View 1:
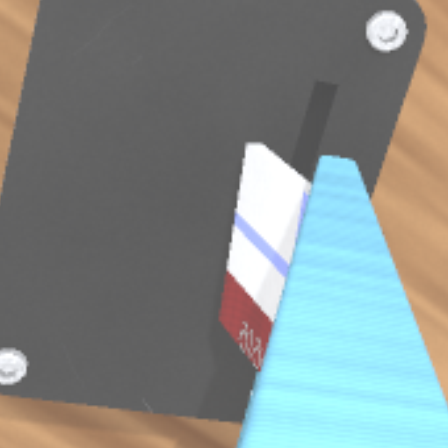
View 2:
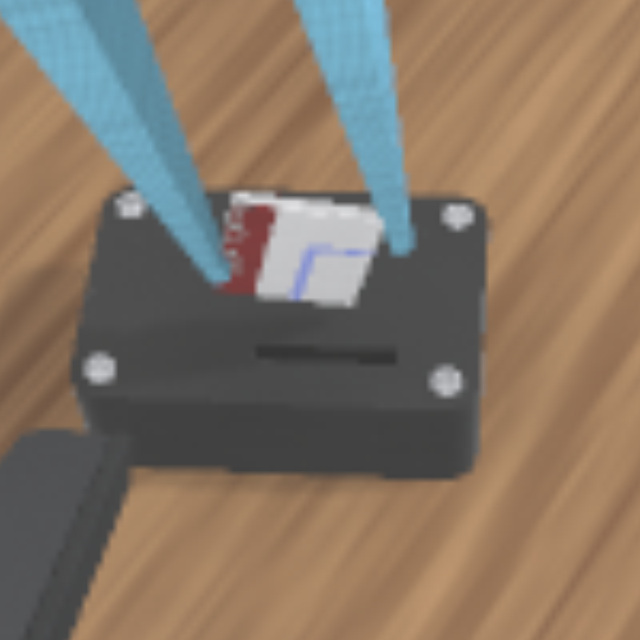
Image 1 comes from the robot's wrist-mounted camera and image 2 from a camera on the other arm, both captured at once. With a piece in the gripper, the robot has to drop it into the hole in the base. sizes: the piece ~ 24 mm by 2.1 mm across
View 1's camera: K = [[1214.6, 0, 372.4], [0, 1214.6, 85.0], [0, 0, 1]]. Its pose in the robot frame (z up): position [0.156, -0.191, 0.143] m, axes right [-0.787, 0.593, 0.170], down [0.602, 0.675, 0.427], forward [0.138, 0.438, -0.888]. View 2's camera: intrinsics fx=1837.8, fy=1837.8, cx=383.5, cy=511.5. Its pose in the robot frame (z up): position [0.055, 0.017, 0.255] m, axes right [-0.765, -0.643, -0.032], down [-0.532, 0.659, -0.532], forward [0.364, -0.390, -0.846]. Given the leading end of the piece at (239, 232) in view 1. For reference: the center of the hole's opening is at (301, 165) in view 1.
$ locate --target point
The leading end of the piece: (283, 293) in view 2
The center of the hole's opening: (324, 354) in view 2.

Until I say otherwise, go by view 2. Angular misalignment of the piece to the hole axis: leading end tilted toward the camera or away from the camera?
away
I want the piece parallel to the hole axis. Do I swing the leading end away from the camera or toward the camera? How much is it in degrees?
15° toward
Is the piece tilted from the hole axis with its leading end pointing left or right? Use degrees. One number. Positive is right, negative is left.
-11
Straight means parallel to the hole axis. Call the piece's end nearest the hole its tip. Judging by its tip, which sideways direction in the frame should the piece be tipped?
Right
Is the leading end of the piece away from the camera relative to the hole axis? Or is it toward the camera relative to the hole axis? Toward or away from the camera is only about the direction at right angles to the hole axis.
away
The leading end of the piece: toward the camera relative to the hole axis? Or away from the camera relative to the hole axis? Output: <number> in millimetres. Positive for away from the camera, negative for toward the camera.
8
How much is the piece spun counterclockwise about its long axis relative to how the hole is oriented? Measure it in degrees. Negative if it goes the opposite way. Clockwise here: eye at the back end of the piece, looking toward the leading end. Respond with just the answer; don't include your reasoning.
3
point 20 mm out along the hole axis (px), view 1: (321, 247)
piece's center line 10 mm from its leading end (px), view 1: (267, 261)
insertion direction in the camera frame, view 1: [-0.17, -0.43, 0.89]
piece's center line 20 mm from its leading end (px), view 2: (299, 240)
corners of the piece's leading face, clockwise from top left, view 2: (213, 280), (352, 295), (352, 306), (212, 291)
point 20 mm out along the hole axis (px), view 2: (317, 280)
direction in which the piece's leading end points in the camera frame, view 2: [-0.18, 0.31, 0.93]
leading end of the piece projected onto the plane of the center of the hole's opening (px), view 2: (286, 320)
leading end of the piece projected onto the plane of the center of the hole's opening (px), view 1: (235, 203)
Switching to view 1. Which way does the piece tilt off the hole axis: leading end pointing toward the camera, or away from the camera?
away
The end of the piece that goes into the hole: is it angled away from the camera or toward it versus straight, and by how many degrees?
Away from the camera, 7°
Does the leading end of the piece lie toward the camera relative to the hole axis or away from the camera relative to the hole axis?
away
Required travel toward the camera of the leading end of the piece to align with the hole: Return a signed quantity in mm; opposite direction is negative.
4
